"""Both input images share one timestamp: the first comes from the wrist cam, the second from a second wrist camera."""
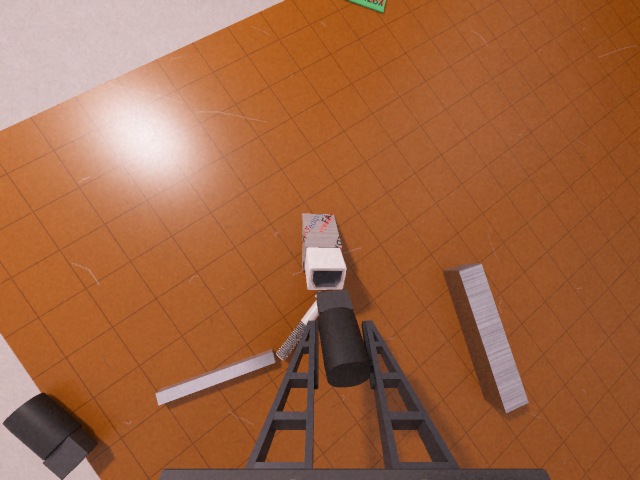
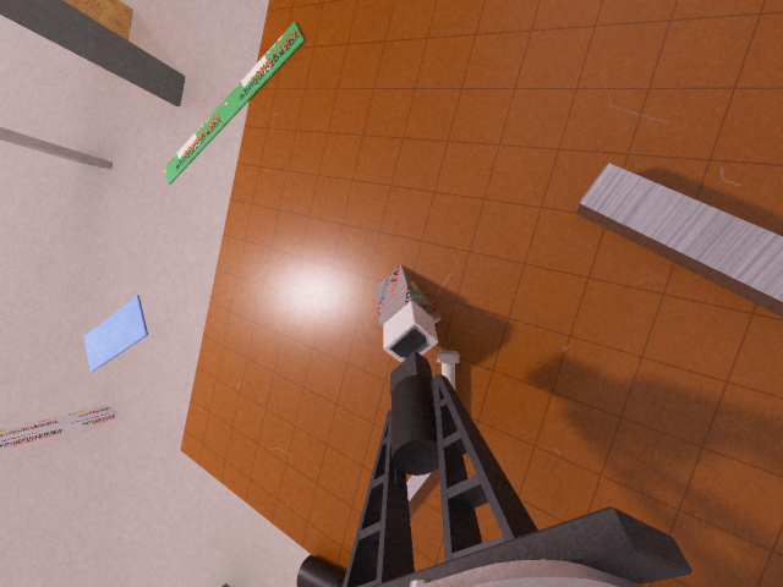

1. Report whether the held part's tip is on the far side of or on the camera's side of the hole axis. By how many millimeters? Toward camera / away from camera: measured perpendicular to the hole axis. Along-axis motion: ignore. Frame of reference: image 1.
1.0 mm to the camera's side
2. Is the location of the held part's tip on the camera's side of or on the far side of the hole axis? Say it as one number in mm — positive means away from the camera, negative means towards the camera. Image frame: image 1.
-1.0
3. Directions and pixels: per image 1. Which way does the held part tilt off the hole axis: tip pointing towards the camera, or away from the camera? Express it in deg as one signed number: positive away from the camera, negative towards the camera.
2
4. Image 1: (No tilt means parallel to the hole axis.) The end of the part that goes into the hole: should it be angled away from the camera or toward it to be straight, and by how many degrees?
Toward the camera, 2°
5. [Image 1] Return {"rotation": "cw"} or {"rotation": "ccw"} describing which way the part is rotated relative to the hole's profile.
{"rotation": "ccw"}
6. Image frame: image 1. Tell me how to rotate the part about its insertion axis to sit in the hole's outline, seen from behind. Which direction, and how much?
Clockwise, 5 degrees
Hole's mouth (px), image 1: (326, 279)
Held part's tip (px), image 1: (331, 299)
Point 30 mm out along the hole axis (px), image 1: (335, 317)
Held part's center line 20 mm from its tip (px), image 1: (338, 327)
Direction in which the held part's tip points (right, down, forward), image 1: [-0.12, -0.50, 0.85]
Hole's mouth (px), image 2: (410, 345)
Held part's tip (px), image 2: (412, 368)
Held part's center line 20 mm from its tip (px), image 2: (414, 401)
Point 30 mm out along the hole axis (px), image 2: (416, 389)
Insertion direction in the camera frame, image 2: [-0.03, -0.48, 0.88]
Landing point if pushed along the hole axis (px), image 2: (409, 344)
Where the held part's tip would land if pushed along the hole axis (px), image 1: (327, 278)
